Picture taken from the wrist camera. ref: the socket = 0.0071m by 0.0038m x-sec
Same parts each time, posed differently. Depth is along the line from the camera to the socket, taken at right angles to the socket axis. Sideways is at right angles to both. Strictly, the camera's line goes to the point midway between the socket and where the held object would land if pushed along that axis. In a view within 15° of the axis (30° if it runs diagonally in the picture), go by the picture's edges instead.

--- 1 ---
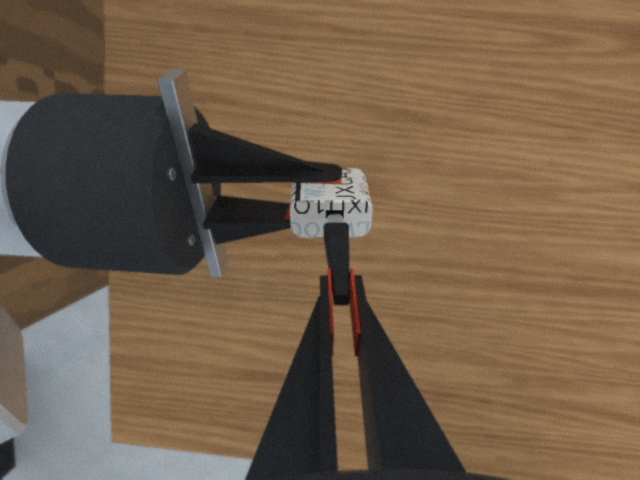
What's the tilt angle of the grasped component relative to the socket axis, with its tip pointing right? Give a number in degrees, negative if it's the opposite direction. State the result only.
0
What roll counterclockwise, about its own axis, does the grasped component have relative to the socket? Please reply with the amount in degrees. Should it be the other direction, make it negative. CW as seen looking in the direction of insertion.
0
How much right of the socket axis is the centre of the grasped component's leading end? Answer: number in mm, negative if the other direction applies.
0.0
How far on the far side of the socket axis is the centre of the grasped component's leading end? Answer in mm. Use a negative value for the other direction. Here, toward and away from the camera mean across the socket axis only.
0.0
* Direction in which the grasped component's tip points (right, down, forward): [-0.02, -0.64, 0.77]

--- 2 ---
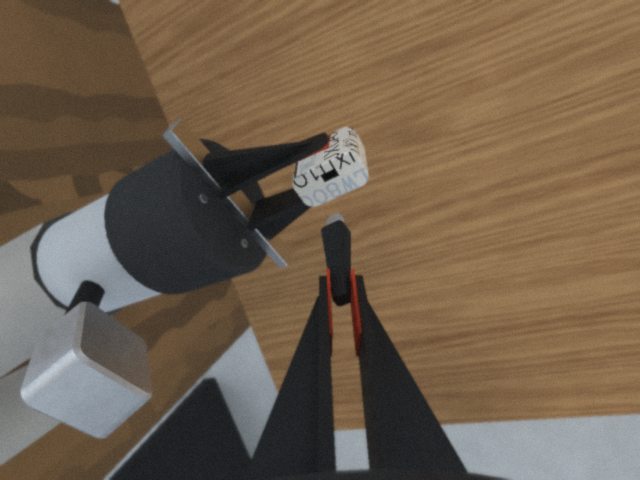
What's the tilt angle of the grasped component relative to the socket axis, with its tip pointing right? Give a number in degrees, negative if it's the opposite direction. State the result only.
-2
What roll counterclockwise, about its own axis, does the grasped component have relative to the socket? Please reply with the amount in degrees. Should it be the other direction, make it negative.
+2
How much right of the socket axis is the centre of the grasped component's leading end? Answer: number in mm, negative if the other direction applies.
+1.9
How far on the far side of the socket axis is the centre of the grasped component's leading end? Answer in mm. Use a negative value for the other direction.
+3.9
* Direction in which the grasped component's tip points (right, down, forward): [-0.02, -0.64, 0.77]

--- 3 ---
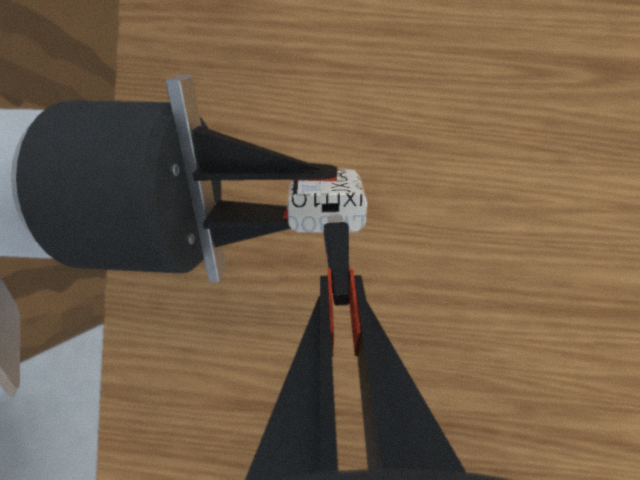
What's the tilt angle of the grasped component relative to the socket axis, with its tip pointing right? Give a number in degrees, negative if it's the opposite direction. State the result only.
+1
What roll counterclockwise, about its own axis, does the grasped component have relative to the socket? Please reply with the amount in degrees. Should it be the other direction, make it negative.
+3
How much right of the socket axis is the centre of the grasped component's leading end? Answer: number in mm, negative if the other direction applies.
+1.3
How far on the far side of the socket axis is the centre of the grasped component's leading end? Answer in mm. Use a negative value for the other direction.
0.0
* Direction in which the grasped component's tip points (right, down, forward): [-0.02, -0.64, 0.77]

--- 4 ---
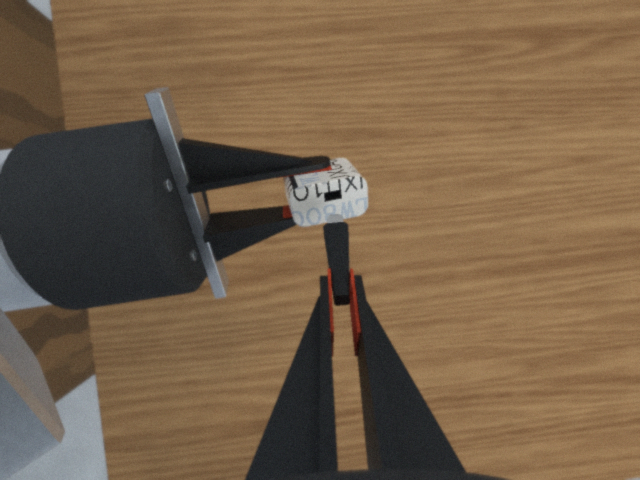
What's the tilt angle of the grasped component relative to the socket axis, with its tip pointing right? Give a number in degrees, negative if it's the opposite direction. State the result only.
+14
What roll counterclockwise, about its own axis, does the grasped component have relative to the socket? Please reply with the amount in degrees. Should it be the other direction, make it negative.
0
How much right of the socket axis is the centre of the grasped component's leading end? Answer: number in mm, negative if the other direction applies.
-3.4
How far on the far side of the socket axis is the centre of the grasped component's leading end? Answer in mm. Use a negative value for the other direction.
+3.3
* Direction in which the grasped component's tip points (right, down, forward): [-0.02, -0.64, 0.77]

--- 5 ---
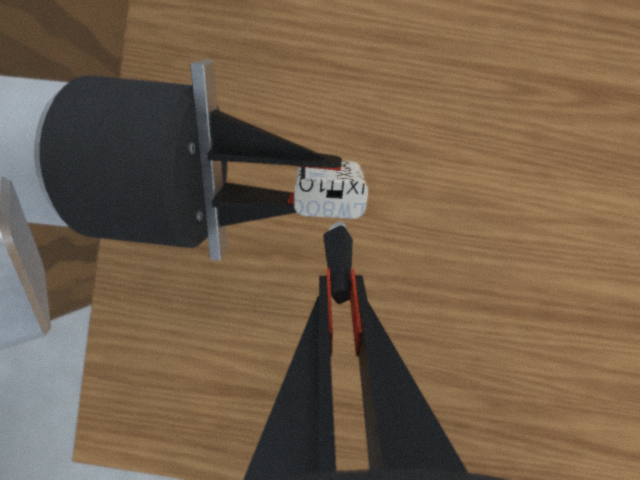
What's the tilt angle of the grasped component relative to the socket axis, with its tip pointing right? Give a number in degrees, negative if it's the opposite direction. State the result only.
+2
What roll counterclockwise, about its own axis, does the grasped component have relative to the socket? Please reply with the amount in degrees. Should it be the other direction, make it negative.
+35
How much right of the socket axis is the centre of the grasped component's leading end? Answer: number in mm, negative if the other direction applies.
-0.6
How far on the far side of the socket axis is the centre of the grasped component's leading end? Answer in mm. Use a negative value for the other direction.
+3.4
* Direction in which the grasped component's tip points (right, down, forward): [0.02, -0.54, 0.84]

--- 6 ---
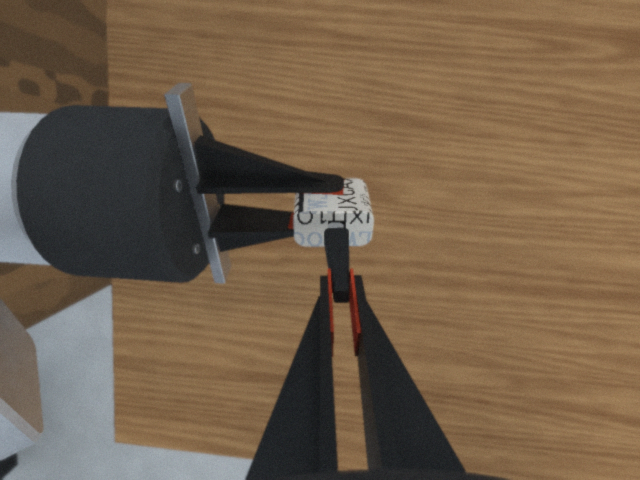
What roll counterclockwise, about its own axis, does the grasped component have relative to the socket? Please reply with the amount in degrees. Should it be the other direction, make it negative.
0
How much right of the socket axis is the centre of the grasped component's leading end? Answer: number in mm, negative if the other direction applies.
-0.7
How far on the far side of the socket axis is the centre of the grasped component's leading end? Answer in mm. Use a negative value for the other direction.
-1.3
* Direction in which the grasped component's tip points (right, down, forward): [-0.01, -0.54, 0.84]

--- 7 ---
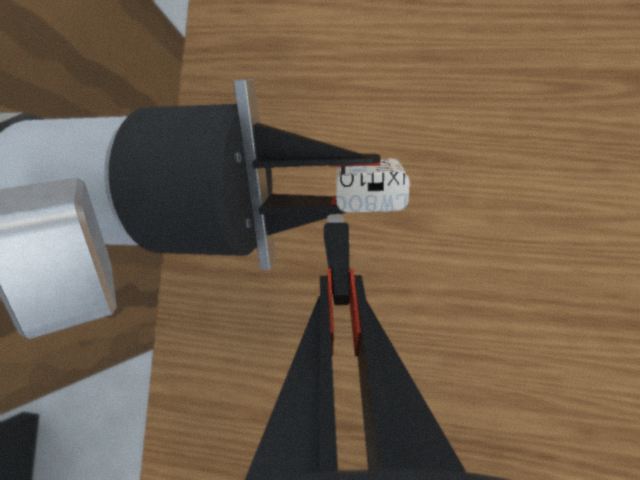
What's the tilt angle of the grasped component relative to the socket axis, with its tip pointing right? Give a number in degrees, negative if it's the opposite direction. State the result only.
-2
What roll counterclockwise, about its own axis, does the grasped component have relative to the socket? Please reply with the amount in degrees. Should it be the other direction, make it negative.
-3
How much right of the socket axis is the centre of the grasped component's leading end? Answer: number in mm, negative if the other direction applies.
-18.6
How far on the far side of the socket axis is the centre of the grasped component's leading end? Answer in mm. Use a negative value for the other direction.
+1.7
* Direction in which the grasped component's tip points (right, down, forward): [-0.02, -0.64, 0.77]

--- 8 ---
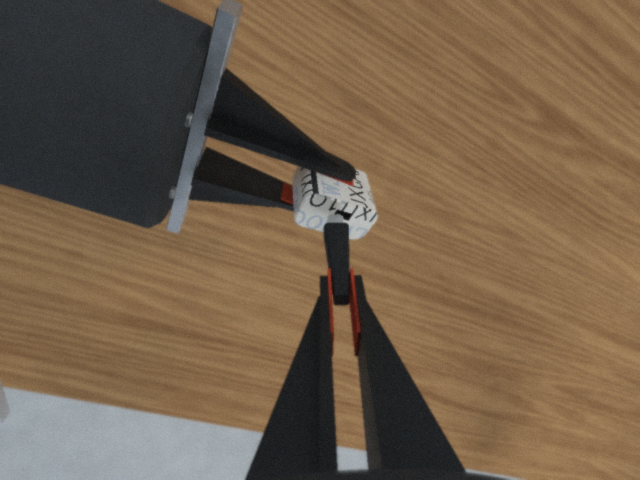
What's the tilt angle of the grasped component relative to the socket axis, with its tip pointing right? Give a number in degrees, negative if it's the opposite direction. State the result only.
+3
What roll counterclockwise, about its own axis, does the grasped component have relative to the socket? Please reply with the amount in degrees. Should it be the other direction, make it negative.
+25
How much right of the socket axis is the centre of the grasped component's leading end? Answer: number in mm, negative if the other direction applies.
-3.3
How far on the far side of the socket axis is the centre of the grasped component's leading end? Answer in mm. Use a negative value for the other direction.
-2.0
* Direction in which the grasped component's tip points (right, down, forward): [-0.02, -0.64, 0.77]
